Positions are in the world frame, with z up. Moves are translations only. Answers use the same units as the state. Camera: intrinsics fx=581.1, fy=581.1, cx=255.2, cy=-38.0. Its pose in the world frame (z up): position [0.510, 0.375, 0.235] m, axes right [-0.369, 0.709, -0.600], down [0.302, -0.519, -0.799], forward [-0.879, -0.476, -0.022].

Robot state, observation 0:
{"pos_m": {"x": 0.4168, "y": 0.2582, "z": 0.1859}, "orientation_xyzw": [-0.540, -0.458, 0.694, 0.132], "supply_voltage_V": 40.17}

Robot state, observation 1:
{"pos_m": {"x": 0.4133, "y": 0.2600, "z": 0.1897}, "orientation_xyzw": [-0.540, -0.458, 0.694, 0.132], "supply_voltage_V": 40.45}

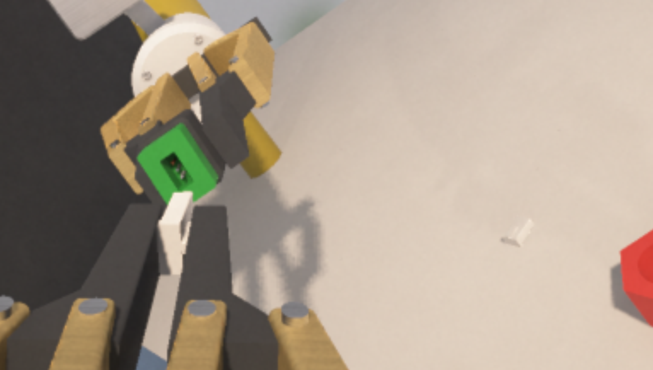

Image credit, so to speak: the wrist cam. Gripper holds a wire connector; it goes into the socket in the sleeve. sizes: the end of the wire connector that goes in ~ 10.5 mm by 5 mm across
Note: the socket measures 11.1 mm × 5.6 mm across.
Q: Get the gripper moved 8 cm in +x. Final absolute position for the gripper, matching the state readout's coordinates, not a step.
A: {"x": 0.4933, "y": 0.2600, "z": 0.1897}

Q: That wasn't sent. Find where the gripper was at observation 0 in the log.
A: {"x": 0.4168, "y": 0.2582, "z": 0.1859}
